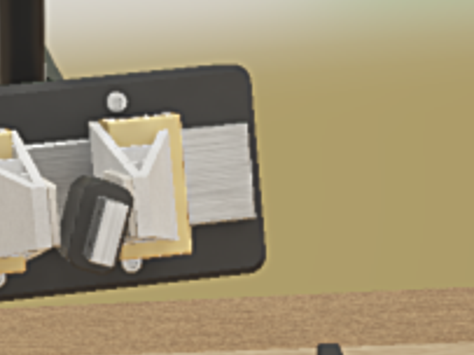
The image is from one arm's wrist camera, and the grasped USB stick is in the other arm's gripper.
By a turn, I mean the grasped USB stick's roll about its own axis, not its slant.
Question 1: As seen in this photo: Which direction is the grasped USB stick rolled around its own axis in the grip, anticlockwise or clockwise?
clockwise
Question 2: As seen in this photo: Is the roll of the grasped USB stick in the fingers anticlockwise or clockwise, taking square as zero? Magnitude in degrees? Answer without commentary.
clockwise, 20°
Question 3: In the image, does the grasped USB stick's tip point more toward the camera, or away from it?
toward
